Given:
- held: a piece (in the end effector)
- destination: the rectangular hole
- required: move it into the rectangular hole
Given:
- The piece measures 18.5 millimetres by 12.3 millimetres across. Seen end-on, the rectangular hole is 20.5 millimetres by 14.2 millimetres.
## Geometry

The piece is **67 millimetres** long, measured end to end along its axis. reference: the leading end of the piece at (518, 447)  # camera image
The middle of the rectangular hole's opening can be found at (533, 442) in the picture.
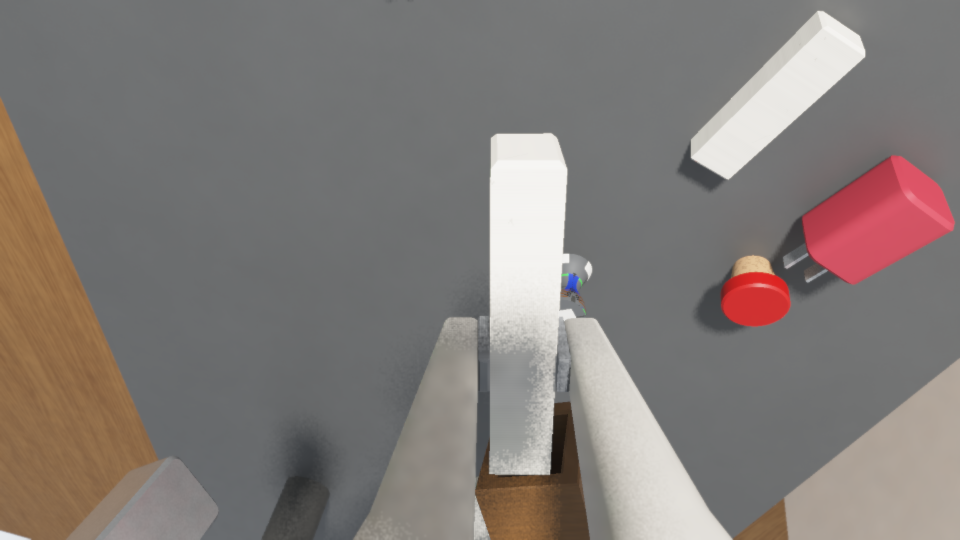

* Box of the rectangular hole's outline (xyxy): [496, 411, 567, 475]
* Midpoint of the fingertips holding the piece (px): (520, 330)
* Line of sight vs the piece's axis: 49 degrees
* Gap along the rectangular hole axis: 0.53 cm
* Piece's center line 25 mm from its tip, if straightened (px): (488, 350)
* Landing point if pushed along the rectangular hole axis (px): (523, 466)

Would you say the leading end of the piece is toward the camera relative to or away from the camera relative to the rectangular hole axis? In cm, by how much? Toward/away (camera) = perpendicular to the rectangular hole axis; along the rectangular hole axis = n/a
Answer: 0.72 cm toward

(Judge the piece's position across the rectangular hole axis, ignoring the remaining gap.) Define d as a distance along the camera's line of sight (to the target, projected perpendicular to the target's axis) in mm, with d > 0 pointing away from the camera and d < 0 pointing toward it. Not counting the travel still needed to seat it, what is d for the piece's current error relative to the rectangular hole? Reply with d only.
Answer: -7.2

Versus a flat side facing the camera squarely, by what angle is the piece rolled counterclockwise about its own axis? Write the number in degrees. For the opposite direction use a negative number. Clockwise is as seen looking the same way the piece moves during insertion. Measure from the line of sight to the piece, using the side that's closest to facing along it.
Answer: +3

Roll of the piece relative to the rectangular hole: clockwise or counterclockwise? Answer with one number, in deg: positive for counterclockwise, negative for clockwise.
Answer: +10

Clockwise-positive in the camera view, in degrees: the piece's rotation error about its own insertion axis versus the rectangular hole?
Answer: -10°

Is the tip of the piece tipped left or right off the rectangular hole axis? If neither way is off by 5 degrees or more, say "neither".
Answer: Left

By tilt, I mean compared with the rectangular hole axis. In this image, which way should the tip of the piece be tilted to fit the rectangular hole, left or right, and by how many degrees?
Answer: Right, 14 degrees

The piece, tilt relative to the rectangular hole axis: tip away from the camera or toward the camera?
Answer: Away

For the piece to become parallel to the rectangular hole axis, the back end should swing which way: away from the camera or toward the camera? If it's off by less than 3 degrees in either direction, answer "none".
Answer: Away

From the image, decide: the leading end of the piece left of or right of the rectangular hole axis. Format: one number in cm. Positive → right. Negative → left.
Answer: -0.37
